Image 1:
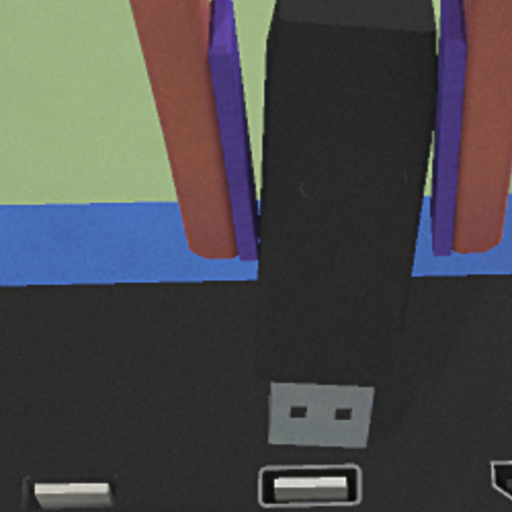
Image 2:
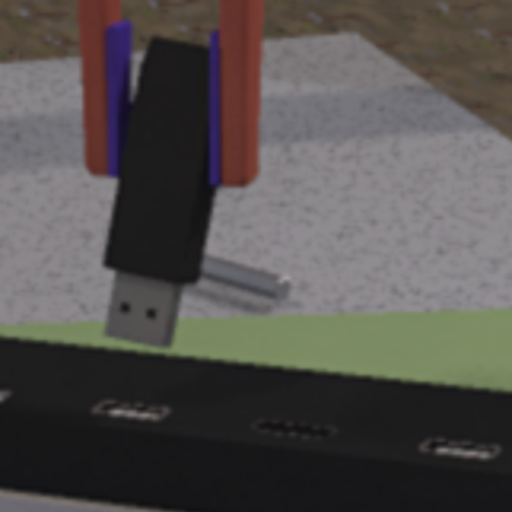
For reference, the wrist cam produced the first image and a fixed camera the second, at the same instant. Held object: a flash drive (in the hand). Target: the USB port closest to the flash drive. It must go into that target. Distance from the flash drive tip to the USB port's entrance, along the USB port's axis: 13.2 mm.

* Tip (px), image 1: (317, 434)
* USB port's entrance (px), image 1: (309, 485)
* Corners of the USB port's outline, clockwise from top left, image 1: (262, 470), (357, 467), (357, 501), (262, 504)
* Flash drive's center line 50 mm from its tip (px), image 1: (353, 46)
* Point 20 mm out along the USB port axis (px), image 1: (301, 408)
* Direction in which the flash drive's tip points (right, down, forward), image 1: [-0.10, 0.66, 0.75]
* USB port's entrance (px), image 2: (131, 410)
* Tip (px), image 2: (137, 341)
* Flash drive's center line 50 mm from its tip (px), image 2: (190, 65)
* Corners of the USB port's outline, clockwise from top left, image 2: (94, 411), (106, 403), (168, 410), (156, 418)
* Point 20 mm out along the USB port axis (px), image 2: (127, 305)
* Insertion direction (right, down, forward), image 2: [0.04, 0.92, 0.39]
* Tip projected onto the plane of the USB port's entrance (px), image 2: (139, 411)
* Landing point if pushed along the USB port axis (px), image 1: (321, 483)
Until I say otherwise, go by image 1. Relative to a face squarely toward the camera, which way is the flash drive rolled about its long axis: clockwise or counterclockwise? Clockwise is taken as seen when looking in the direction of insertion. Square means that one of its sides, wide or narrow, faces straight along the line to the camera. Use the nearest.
Counterclockwise
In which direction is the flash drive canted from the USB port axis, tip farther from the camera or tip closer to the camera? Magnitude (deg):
Closer, 16 degrees
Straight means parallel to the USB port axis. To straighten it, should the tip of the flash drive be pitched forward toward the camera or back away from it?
The tip should be pitched back away from the camera.
